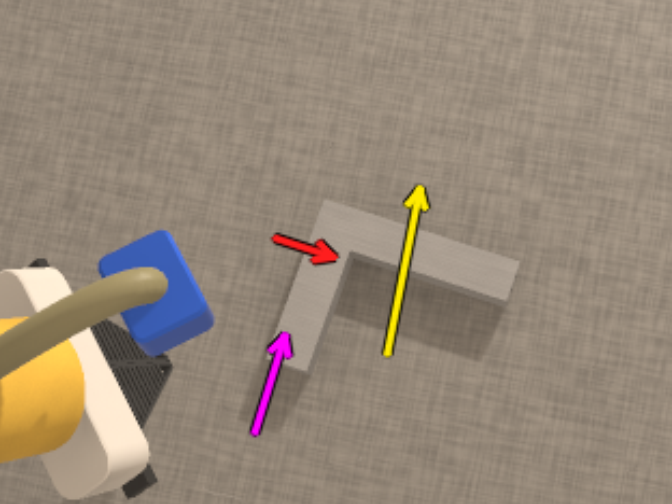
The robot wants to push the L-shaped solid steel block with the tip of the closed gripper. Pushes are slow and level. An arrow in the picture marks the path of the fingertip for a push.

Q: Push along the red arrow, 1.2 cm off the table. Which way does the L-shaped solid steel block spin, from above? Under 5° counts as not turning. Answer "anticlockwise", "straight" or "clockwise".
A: straight
